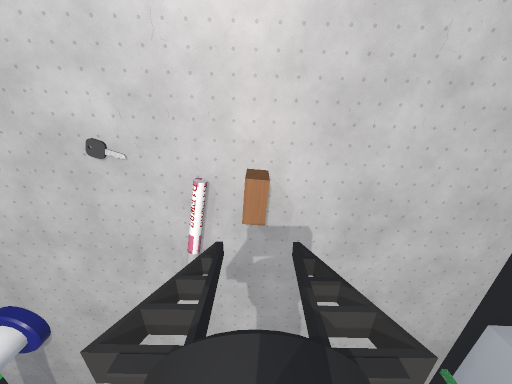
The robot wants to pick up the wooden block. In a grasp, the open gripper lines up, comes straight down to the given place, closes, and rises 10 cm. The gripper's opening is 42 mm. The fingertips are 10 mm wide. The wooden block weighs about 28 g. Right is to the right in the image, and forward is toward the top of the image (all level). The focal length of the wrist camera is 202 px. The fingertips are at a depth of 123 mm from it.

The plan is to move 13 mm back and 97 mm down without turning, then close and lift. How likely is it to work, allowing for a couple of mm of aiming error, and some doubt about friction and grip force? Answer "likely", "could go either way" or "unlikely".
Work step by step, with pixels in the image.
Open fingertips: (239, 201) and (278, 201)
Their height above the table: 29 mm
Way in: clear.
The fingers overlap it by 7 mm from their tips.
Width at the pads: 25 mm
Once gripped, the pads press on it head-on.
Weight: about 28 g
Center of mass: (255, 196), 1 mm horizontally from the middle of where it's gripped
The pads can hold that.
Answer: likely
